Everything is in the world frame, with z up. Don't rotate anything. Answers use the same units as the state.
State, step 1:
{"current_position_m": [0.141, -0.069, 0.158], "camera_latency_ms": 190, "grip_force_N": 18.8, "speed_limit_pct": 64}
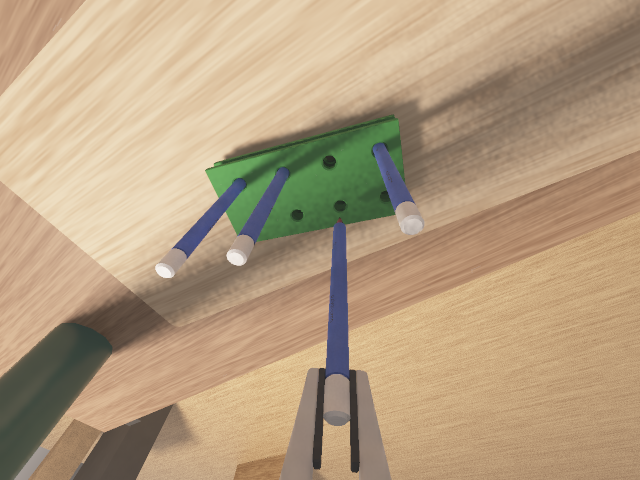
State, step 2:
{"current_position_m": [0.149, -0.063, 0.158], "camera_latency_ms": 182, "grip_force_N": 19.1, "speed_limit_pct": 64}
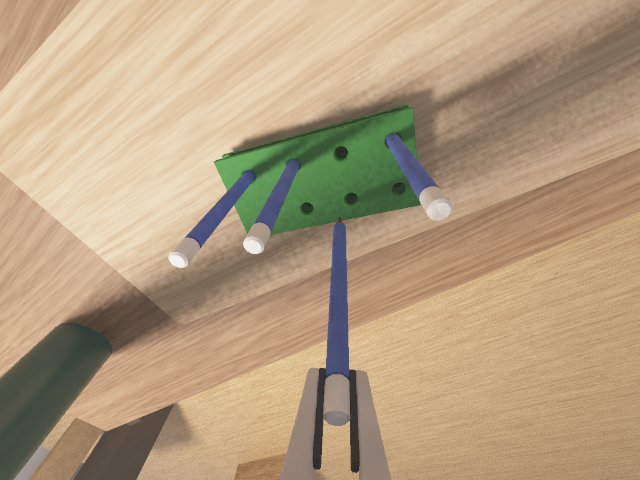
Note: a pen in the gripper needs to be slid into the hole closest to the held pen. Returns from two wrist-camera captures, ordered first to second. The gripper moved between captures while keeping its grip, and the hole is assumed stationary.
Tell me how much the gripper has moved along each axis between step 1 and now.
[0.008, 0.006, 0.000]
